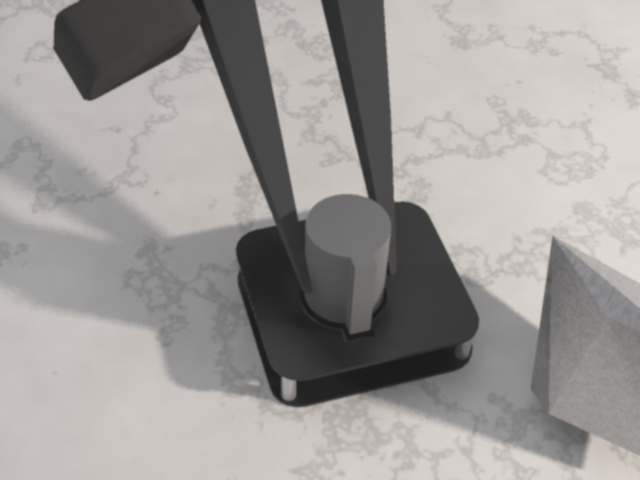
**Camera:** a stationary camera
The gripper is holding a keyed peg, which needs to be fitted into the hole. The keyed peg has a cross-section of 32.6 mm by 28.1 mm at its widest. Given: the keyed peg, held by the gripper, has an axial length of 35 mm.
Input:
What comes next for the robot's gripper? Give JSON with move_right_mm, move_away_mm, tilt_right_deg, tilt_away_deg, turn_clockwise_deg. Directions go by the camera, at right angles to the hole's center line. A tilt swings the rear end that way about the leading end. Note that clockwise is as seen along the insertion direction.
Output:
{"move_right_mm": -0.2, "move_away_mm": -0.2, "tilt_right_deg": 0, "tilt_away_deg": 0, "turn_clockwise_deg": 0}
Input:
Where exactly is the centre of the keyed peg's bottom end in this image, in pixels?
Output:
(343, 291)
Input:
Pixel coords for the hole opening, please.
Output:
(342, 294)
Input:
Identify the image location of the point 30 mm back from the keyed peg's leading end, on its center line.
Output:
(347, 234)
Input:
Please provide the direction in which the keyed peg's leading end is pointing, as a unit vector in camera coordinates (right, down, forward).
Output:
[-0.03, 0.66, 0.75]
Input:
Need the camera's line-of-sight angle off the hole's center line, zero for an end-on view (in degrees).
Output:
38°
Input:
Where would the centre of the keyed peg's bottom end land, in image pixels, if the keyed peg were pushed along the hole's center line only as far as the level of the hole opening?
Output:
(343, 293)
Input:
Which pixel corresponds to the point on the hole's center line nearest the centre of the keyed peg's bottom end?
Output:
(343, 291)
